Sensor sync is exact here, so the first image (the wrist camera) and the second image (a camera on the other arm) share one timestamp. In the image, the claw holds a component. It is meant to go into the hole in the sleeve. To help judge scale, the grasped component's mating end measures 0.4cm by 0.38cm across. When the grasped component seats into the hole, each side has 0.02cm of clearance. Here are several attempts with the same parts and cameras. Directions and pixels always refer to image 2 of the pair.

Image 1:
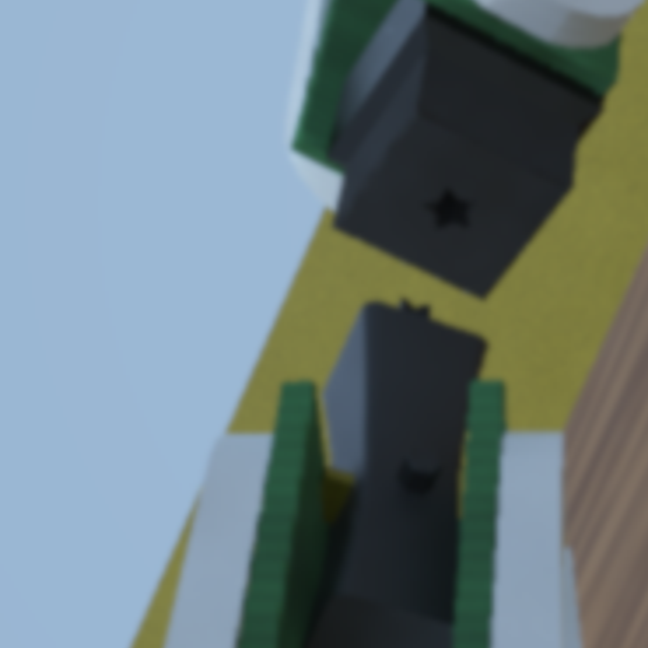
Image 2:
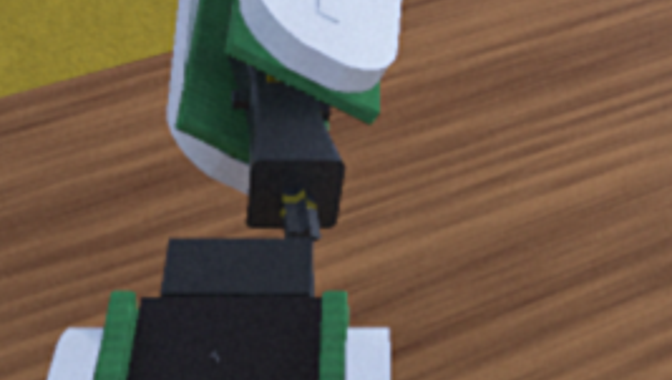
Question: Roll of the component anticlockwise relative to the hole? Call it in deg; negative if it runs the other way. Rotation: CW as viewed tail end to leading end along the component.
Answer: 8
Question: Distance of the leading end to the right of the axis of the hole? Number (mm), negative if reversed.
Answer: 5.8
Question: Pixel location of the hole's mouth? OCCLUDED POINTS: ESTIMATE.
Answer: (245, 285)

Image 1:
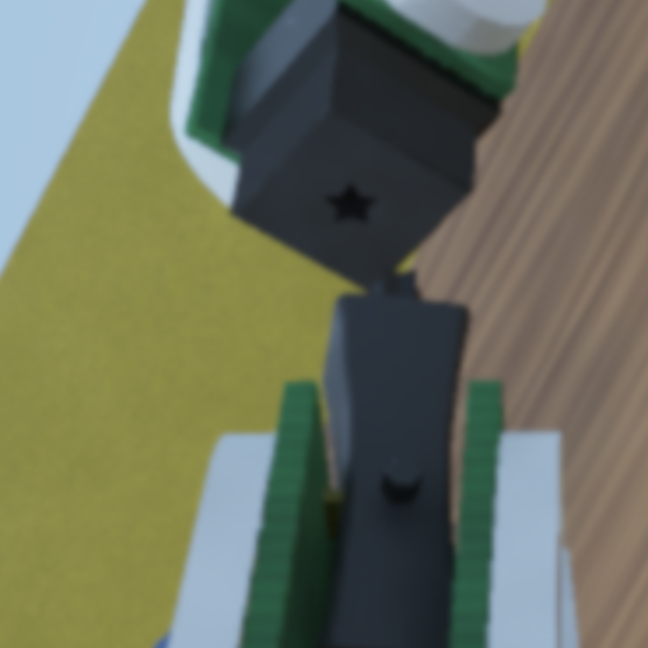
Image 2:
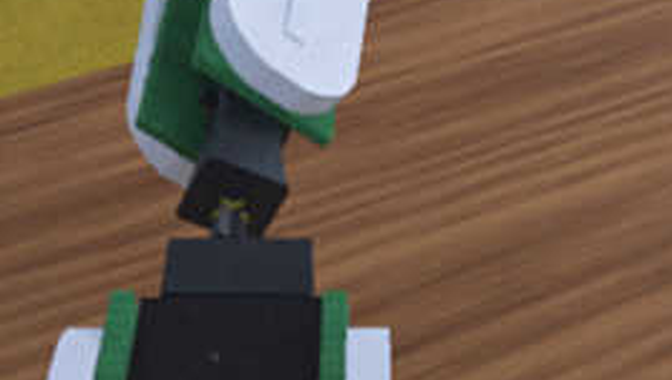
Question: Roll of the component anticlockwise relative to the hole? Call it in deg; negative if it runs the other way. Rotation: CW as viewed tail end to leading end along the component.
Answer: 28
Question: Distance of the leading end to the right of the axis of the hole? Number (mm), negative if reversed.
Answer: -2.4
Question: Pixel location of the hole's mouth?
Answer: (245, 285)

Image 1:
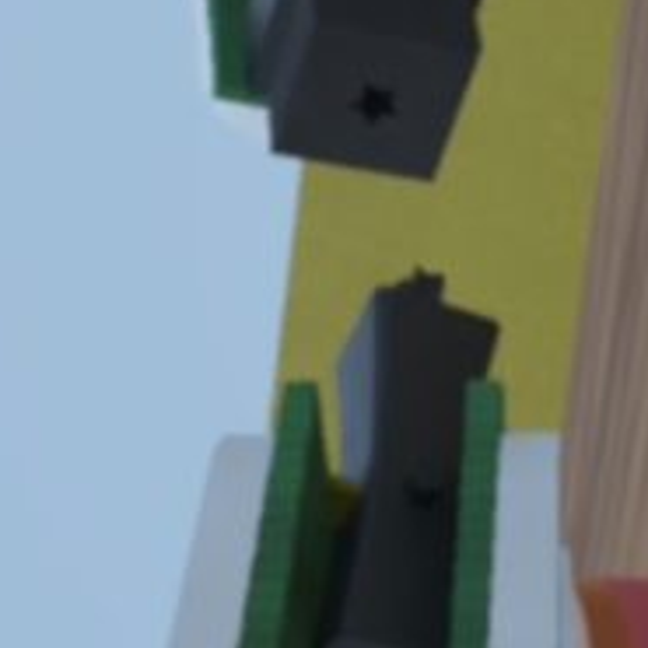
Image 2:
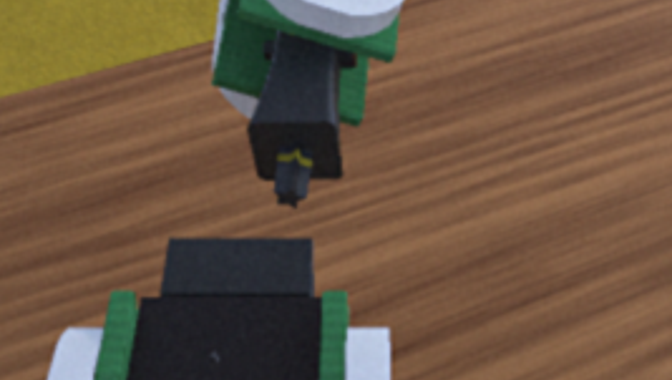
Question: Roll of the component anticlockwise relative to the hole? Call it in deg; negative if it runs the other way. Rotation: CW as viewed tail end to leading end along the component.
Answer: -5
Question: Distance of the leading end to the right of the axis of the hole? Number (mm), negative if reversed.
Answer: 4.1
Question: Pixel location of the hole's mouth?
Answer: (245, 285)

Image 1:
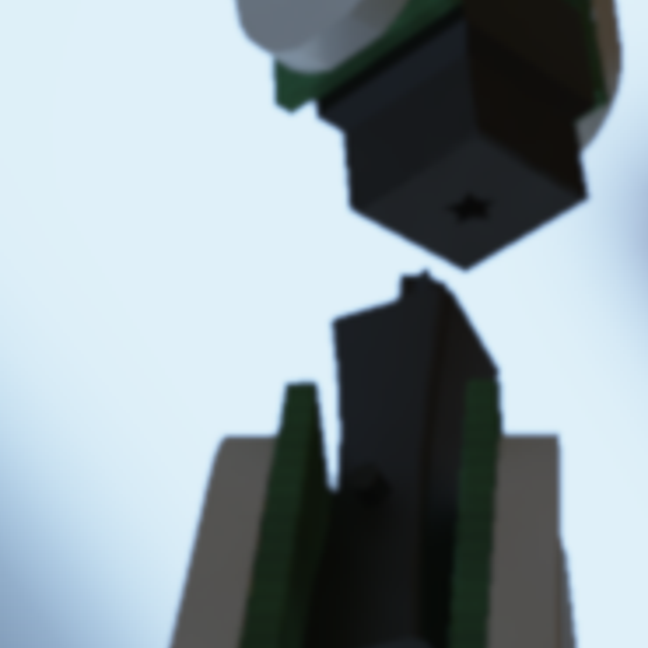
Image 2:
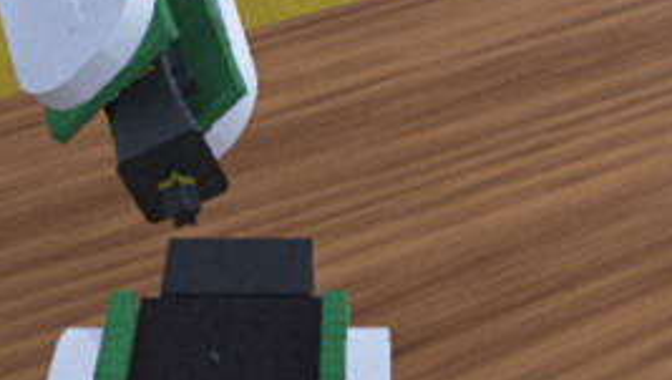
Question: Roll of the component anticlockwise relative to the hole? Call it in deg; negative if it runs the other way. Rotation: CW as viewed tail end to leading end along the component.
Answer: -19
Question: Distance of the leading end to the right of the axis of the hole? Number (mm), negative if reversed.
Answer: -7.4
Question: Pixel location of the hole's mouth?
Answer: (245, 285)
